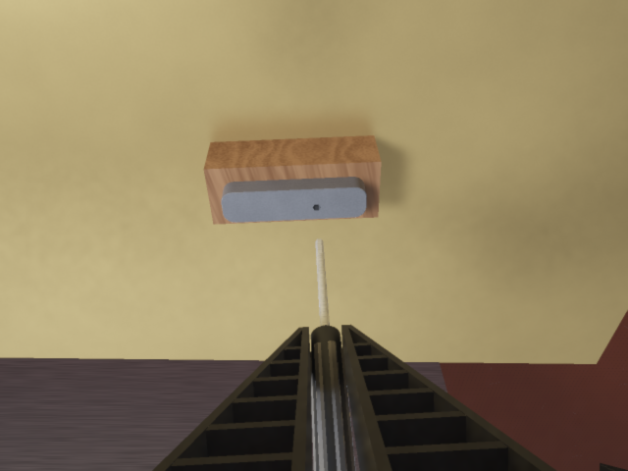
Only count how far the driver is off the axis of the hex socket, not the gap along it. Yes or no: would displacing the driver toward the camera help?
No

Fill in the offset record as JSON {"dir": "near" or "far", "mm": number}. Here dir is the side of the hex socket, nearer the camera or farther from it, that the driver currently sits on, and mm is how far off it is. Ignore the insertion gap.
{"dir": "near", "mm": 8}

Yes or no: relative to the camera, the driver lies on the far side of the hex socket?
No
